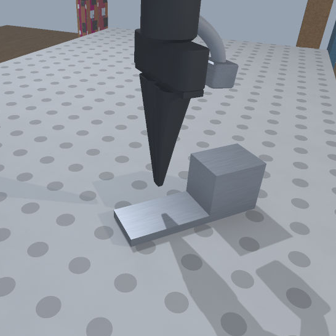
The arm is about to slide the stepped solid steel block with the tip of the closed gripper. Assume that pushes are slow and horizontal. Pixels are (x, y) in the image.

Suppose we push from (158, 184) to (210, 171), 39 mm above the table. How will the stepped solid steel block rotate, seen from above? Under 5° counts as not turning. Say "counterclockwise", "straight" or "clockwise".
clockwise
